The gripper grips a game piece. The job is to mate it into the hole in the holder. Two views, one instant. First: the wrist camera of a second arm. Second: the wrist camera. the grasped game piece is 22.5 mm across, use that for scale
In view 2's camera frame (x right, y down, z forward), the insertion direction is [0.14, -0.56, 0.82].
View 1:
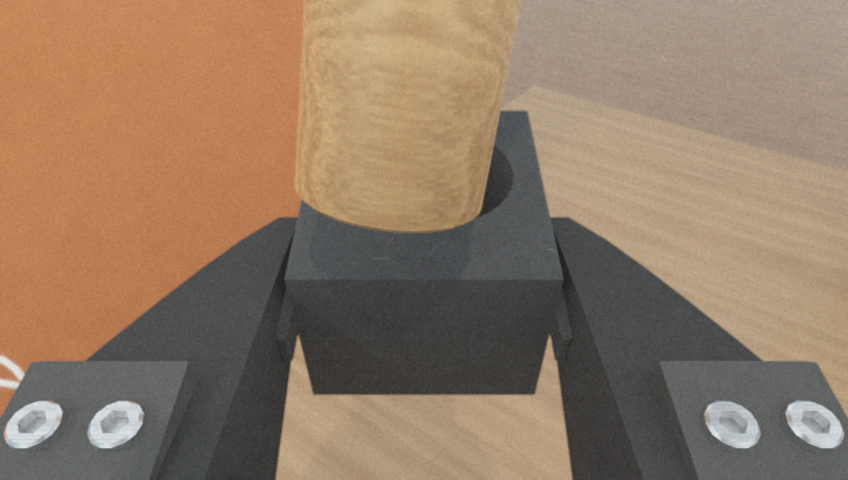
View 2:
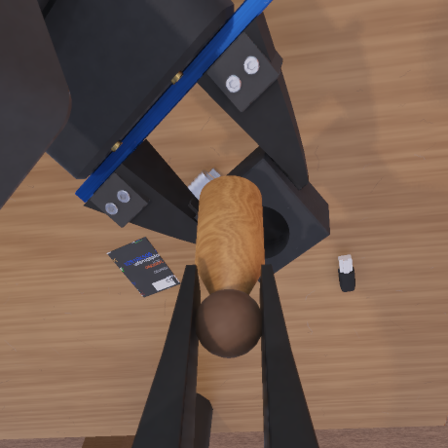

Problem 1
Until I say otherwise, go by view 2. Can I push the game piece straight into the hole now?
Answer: Not yet. Swing the game piece's rear end 13 degrees left and 18 degrees to the near side, pivoting on its leading end. Move the game piece 15 mm right and 17 mm to the far side. Then guide it straight in.
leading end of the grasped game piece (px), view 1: (389, 195)
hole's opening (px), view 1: (438, 172)
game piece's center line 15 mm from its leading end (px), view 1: (404, 69)
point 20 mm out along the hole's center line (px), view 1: (440, 59)
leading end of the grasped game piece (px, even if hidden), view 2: (230, 199)
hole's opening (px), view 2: (260, 233)
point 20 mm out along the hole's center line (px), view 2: (254, 257)
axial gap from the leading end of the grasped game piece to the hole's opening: 14 mm
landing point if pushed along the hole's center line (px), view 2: (236, 185)
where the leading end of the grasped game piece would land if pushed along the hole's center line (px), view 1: (393, 269)
